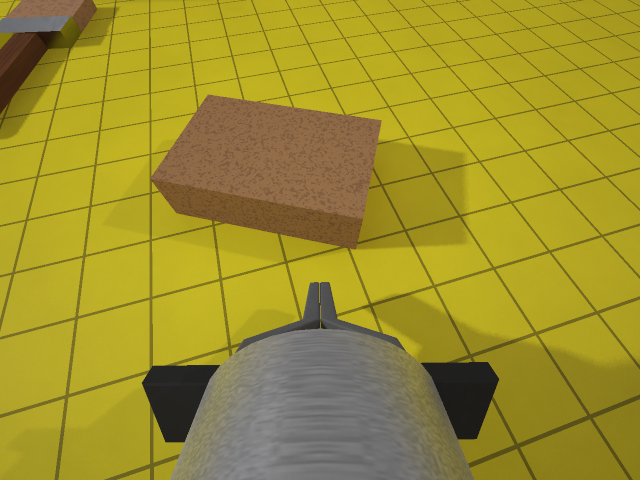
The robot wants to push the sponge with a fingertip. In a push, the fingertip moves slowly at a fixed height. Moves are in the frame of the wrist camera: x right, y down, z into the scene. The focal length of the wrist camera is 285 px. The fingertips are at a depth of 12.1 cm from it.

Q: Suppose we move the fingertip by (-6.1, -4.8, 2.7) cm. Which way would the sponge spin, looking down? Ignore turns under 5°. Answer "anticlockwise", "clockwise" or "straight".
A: clockwise
